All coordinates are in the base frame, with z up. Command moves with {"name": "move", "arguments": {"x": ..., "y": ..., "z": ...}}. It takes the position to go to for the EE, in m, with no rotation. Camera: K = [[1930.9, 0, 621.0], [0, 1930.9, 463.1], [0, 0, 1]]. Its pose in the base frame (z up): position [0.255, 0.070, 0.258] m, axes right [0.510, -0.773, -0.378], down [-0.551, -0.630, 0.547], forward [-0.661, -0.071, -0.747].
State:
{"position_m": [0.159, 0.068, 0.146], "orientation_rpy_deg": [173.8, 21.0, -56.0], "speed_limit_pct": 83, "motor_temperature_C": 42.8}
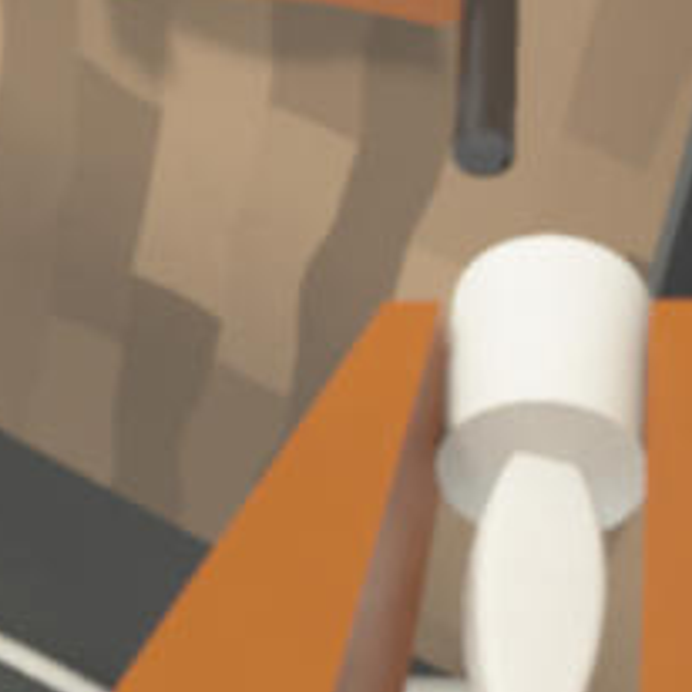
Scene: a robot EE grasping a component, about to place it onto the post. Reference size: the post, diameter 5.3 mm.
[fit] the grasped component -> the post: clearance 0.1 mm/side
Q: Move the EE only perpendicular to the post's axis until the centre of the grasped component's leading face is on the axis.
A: {"name": "move", "arguments": {"x": 0.158, "y": 0.073, "z": 0.149}}
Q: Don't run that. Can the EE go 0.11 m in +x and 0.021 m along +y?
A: {"name": "move", "arguments": {"x": 0.269, "y": 0.089, "z": 0.146}}
